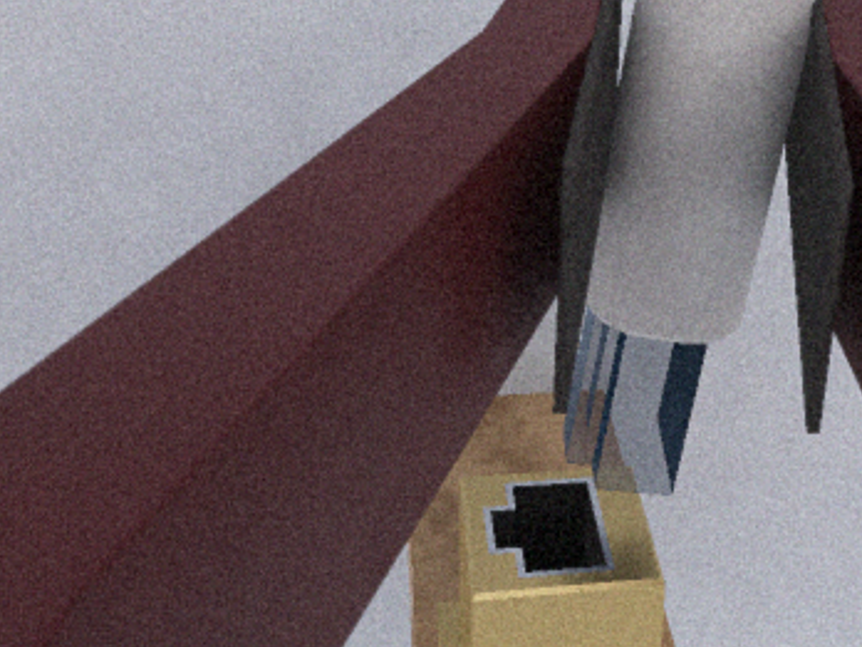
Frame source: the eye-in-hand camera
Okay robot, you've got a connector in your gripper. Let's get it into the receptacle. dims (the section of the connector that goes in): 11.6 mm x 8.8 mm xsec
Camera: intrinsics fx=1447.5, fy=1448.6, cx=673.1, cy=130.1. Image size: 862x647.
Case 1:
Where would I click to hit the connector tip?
[626, 453]
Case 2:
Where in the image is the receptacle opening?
[557, 525]
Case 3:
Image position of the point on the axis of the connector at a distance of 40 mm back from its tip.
[721, 17]
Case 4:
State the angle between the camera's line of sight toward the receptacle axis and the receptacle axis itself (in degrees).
53°
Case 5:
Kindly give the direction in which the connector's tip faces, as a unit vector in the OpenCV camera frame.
[-0.19, 0.91, 0.35]
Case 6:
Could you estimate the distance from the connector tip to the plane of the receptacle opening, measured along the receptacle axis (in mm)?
7 mm
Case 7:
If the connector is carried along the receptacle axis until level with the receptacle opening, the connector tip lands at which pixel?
[623, 519]
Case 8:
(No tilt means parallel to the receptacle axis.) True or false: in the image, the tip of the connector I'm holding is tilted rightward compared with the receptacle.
False
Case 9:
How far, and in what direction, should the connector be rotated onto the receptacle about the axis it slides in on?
4 degrees counterclockwise
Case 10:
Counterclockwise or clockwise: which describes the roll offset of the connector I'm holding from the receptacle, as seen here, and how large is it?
Clockwise, 4°.
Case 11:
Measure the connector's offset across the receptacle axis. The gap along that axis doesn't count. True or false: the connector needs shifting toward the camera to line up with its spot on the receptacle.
True
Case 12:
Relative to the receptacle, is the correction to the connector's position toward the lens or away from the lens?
Toward the lens
